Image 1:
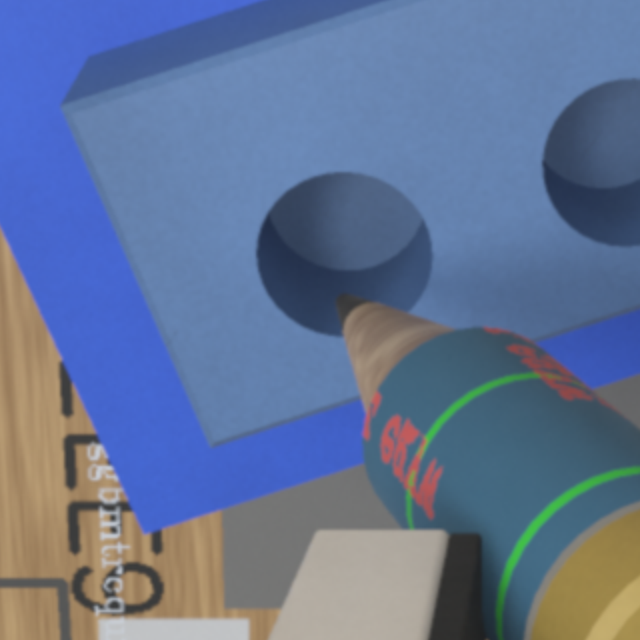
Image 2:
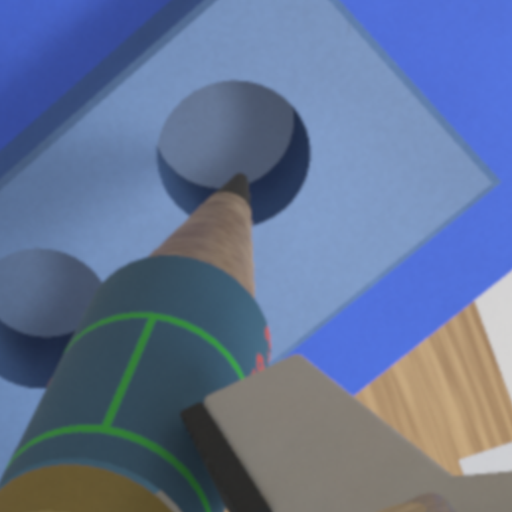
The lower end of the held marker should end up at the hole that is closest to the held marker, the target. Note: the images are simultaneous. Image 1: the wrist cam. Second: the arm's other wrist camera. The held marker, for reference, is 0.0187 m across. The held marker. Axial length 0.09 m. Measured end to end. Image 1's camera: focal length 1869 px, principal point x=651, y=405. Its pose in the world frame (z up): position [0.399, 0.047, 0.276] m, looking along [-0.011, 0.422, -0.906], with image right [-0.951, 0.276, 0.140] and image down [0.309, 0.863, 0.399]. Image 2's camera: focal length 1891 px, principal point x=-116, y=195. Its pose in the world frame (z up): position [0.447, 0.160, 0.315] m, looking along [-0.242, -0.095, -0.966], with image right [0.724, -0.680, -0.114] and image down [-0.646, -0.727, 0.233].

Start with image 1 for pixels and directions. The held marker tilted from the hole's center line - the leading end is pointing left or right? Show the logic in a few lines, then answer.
Leading end at x=344, y=302
50 mm back along its center line: x=503, y=467
If it were straight, that would be at x=338, y=522
The difference has a component of 163.2 px right
At about 12.65 px/mm, that's 163.2 / 12.65 = 12.9 mm
Its back end leans asin(12.9 / 50) = 15° that way, so its leading end points left
Answer: left

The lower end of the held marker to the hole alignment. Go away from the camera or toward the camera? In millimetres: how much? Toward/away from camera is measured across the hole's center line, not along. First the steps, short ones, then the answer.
Image 1: leading end at x=344, y=302, hole at x=345, y=256
Image 2: leading end at x=240, y=180, hole at x=233, y=155
Let g be the gap along the axis, d the offset away from image 1's camera, and s the offset to the right in image 1
s ≈ 0.0 mm
In image 1 it looks 4.7 mm out along the axis: 0.33 g + 0.95 d = 4.7
In image 2 it looks 3.1 mm out along the axis: 0.22 g - 0.97 d + 0.06 s = 3.1
Solving: g = 14.2 mm, d = 0.0 mm
Answer: 0.0 mm

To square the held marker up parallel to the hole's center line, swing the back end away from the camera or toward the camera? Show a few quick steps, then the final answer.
Leading end at x=344, y=302
50 mm back along its center line: x=503, y=467
If it were straight, that would be at x=338, y=522
The difference has a component of 47.9 px toward the camera
At about 11.3 px/mm, that's 47.9 / 11.3 = 4.2 mm
Its back end leans asin(4.2 / 50) = 5° that way, so its leading end points away from the camera
Answer: away

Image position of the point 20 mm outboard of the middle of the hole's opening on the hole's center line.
x=343, y=321

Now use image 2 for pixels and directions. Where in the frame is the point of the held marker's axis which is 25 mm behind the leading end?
x=204, y=268

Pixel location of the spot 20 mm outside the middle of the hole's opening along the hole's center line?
x=244, y=191

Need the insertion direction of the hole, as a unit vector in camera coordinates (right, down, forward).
[0.11, -0.23, 0.97]

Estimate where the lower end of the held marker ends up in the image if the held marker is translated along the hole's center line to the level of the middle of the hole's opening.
x=232, y=154

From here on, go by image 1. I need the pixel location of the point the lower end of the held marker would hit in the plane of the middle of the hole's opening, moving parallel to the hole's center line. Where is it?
x=345, y=256
